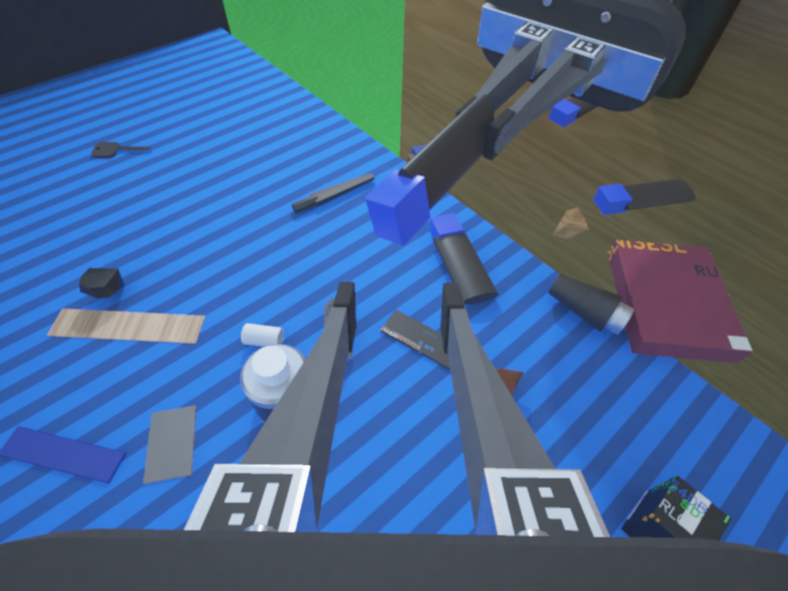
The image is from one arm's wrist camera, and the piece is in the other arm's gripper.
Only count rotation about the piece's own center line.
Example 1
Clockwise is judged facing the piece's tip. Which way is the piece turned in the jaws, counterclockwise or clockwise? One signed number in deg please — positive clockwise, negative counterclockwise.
-13
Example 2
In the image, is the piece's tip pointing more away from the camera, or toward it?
toward
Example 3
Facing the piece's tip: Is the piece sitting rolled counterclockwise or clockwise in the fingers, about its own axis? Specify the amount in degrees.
counterclockwise, 13°
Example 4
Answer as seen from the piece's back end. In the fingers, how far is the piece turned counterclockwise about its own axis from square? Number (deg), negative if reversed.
-13
